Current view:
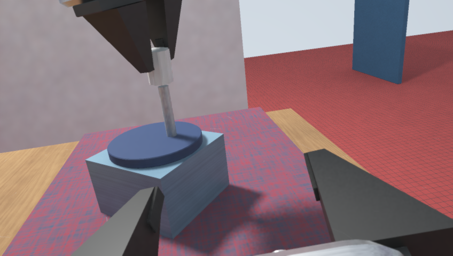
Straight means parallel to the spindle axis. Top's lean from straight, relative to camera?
5° toward the camera.
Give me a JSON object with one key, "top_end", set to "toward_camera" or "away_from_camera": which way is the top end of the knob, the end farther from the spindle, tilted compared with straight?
{"top_end": "toward_camera"}
